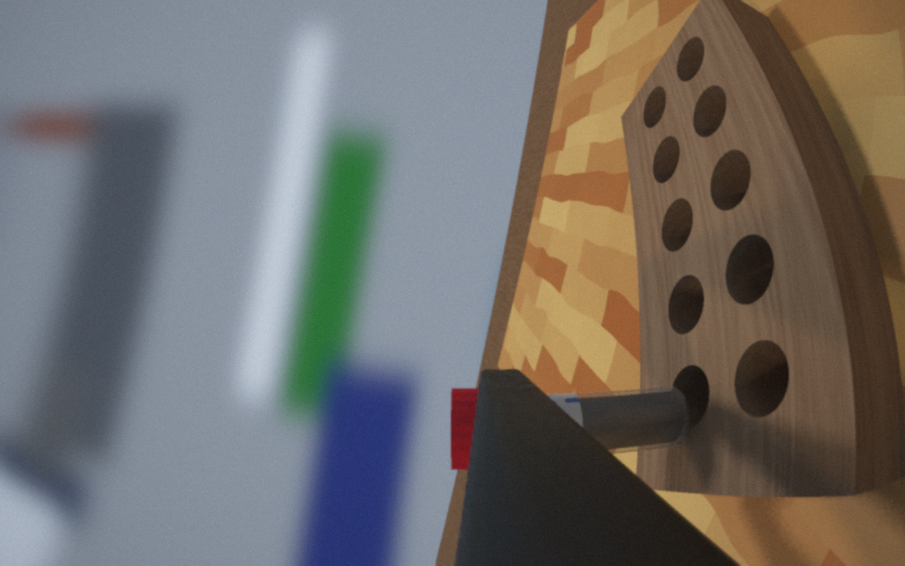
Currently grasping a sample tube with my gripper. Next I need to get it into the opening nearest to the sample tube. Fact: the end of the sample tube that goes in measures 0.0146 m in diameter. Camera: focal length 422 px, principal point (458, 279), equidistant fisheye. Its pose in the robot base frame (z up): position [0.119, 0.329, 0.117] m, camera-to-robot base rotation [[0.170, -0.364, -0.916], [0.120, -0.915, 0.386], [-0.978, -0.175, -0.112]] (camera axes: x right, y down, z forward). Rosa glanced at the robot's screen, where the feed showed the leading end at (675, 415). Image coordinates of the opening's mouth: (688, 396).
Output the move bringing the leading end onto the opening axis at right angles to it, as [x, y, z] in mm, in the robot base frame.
[0.8, 4.8, 0.0]
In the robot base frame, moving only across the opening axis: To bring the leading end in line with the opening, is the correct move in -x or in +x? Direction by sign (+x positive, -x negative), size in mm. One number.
1
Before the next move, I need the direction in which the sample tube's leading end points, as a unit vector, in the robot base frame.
[0.17, 0.12, -0.98]
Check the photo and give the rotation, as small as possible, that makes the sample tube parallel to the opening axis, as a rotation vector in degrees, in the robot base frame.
[-7, 10, 0]
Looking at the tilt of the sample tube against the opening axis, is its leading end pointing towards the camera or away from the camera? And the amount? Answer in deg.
Towards, 9°
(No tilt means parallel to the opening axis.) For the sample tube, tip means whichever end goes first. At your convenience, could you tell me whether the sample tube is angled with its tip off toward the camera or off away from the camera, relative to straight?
Toward
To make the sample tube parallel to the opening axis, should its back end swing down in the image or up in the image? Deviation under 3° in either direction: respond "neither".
Up
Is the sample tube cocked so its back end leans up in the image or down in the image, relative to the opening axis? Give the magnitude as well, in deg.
Down, 8°
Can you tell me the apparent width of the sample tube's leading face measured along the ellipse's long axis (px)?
53 px
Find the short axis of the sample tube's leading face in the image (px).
25 px
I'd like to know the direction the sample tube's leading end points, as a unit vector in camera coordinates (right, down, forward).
[1.00, 0.00, 0.00]
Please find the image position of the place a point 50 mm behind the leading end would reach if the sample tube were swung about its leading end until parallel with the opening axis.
(473, 398)
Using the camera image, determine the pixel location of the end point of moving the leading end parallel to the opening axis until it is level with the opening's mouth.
(686, 416)
